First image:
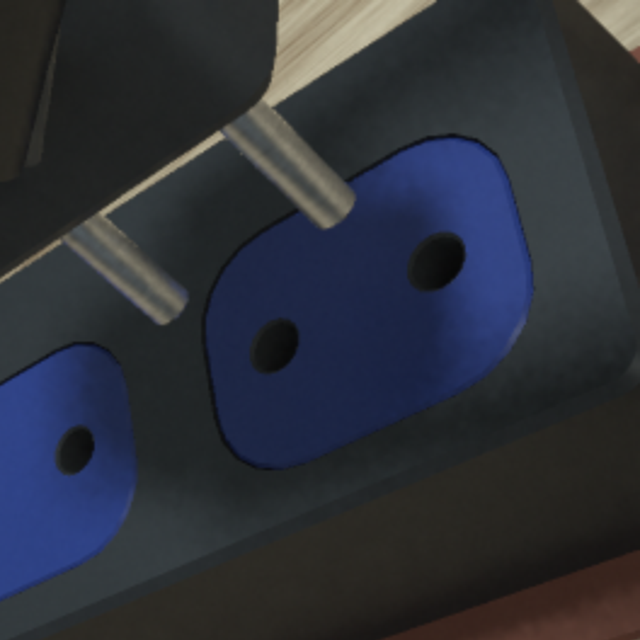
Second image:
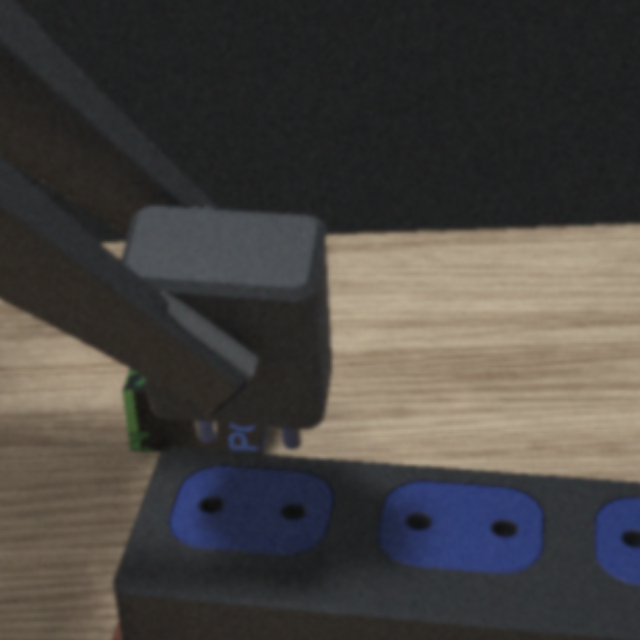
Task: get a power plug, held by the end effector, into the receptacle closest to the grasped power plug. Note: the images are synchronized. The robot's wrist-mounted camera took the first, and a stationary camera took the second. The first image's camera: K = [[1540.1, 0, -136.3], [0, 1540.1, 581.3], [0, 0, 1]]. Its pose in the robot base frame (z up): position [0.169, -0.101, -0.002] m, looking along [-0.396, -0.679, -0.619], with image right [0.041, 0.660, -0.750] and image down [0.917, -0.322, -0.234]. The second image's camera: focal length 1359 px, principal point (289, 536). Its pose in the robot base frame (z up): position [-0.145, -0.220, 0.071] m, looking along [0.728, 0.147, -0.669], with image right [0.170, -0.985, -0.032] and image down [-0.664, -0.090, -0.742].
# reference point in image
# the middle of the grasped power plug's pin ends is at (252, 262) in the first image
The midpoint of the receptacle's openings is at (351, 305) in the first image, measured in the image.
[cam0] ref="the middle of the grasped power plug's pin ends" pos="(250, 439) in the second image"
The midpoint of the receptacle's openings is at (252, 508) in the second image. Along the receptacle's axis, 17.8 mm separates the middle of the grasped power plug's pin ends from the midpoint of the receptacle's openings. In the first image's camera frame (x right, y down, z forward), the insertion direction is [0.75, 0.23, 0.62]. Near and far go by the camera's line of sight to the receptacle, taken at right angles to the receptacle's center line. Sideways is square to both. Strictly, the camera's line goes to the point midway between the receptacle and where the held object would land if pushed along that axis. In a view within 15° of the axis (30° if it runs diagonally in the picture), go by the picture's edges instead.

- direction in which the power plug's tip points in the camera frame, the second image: [0.06, 0.50, 0.86]
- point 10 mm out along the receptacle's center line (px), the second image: (249, 474)
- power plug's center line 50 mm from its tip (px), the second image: (227, 289)
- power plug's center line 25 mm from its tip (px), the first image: (72, 94)

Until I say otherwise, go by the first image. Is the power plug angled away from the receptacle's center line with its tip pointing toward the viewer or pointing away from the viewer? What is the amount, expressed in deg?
toward, 15 degrees

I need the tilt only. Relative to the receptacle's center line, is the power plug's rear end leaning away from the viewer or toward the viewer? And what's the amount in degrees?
away, 15 degrees
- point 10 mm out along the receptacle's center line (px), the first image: (295, 270)

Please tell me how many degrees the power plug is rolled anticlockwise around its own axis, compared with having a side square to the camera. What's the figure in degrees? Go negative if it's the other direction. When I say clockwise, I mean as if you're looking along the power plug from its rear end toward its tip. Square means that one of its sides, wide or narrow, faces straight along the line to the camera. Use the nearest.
-30
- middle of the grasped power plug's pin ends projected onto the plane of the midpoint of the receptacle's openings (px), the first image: (356, 326)

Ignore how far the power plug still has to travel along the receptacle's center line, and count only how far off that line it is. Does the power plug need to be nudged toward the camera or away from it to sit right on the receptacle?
Away from it

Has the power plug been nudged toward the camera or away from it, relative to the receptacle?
Toward it
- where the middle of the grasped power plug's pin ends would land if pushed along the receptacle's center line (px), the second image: (254, 501)

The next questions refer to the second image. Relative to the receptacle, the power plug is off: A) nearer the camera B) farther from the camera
B
